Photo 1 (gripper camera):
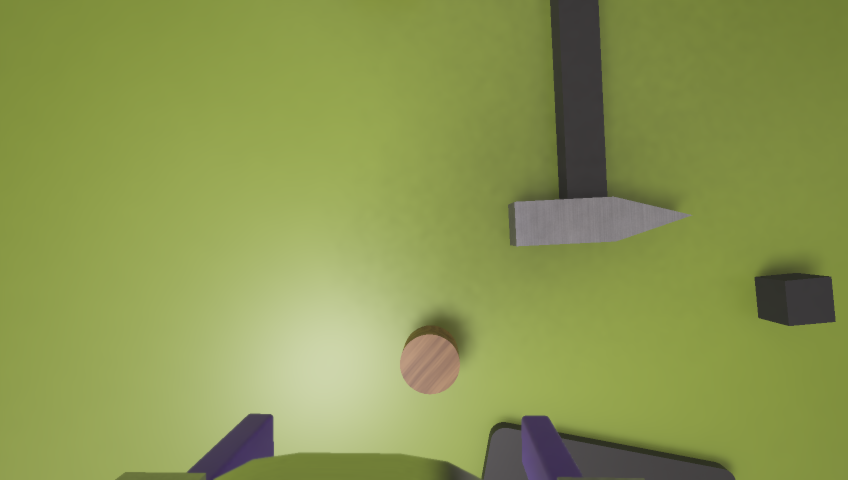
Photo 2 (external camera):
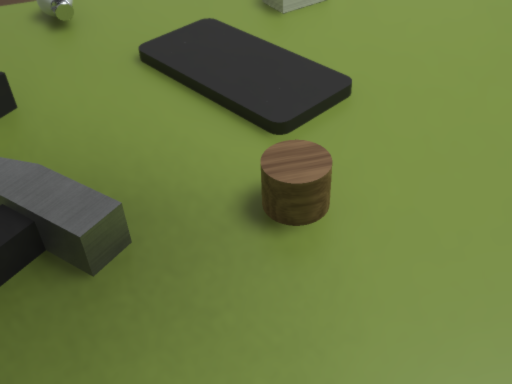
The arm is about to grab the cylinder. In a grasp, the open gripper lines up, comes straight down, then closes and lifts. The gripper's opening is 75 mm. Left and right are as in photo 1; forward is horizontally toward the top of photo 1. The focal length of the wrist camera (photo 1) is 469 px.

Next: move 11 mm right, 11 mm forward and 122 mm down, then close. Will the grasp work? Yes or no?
No
